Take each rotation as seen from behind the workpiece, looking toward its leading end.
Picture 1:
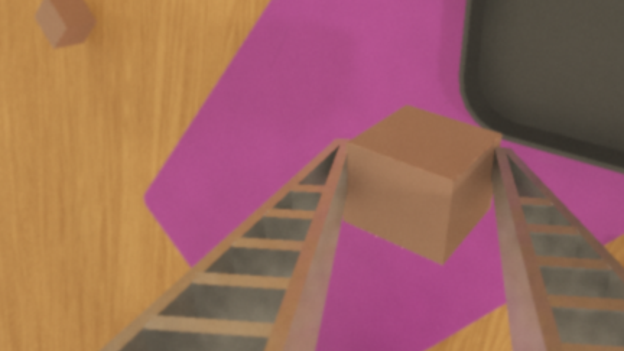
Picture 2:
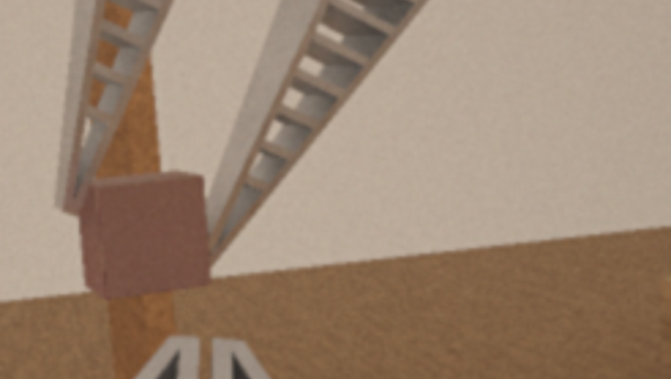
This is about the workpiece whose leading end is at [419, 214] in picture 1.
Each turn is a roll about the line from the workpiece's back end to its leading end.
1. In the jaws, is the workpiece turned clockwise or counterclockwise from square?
Clockwise
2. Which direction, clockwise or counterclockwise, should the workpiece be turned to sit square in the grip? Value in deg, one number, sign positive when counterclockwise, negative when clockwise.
28
